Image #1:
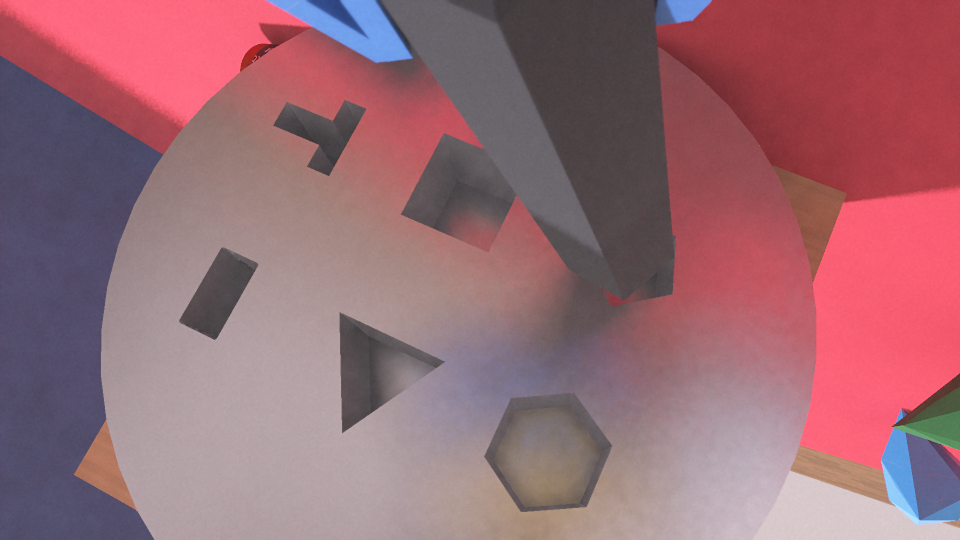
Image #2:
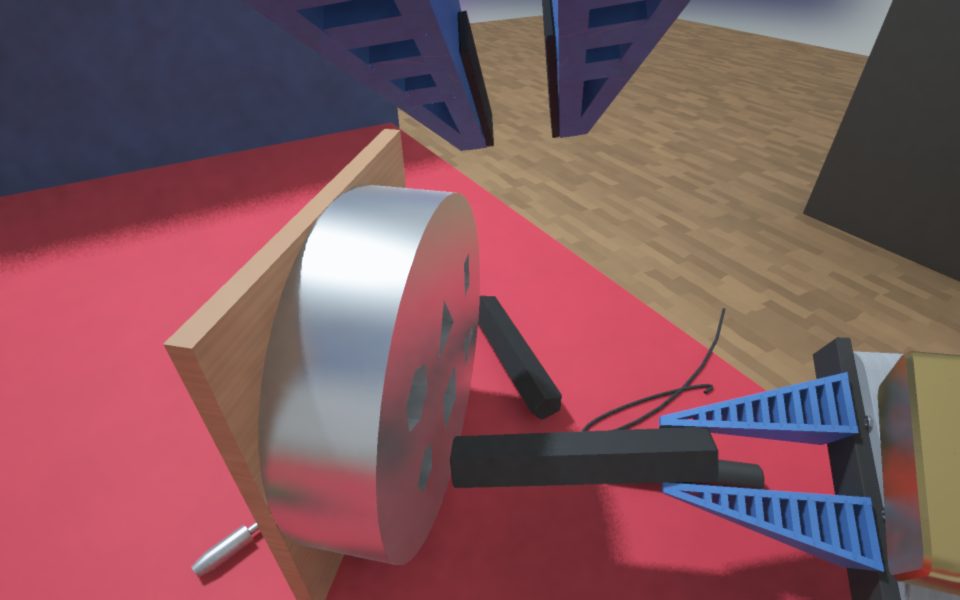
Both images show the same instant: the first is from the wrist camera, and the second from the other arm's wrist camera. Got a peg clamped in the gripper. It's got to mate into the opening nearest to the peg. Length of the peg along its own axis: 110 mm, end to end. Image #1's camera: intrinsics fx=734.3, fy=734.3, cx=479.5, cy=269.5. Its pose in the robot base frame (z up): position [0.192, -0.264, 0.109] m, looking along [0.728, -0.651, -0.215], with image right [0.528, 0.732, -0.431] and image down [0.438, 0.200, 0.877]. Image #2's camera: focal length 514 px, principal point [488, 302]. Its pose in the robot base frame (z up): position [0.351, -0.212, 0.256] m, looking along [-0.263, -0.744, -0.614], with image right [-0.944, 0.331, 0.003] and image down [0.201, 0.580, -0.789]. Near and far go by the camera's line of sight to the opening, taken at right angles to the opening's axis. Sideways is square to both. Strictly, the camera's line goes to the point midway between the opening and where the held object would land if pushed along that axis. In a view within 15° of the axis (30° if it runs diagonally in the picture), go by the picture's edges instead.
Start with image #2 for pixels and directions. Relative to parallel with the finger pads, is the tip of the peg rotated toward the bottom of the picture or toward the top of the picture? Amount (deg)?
down, 7°
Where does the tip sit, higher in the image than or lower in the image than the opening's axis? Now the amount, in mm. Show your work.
Tip at [454, 462], opening at [426, 467]
Gap along the axis ≈ 12.1 mm
Pushed straight in, it lands at [427, 458]
Its miss has a component of 9.8 px toward the top of the picture
Scale that way ≈ 2.36 px/mm
Offset = 9.8 / 2.36 = 4.2 mm
Final answer: higher, 4.2 mm
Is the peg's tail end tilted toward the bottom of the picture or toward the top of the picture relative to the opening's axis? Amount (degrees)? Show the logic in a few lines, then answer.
Tip at [454, 462]
50 mm back along its center line: [567, 459]
If it were straight, that would be at [567, 482]
The difference has a component of 23.1 px toward the top of the picture
At about 2.42 px/mm, that's 23.1 / 2.42 = 9.5 mm
Its tail end leans asin(9.5 / 50) = 11° that way, so its tip points toward the bottom of the picture
Final answer: up, 11°
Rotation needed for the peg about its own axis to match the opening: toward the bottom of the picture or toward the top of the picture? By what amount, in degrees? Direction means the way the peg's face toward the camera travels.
up, 28°
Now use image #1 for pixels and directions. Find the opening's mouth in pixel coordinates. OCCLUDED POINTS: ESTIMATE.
[632, 260]
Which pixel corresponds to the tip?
[619, 248]
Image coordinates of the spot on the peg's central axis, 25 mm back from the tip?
[607, 214]
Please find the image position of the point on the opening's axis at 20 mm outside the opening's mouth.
[643, 232]
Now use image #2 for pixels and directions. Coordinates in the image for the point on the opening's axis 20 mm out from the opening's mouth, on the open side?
[469, 475]
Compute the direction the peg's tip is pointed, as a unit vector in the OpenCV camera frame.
[-0.99, 0.07, 0.11]
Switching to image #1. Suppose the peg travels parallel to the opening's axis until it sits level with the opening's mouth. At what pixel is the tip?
[614, 264]
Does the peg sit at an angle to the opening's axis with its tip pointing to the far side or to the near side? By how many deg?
far side, 7°
